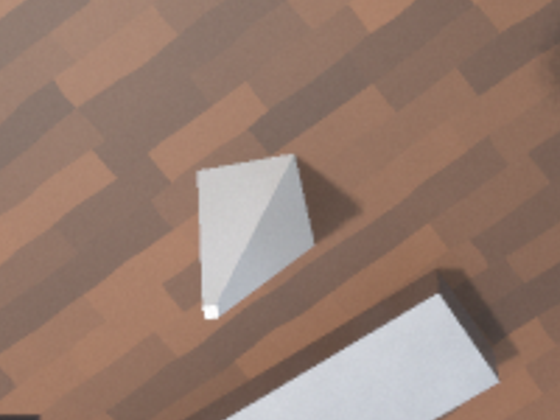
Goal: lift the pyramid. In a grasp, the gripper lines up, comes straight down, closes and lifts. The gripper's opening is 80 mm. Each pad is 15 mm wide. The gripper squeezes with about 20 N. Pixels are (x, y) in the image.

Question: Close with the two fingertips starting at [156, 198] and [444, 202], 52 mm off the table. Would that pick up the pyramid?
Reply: No
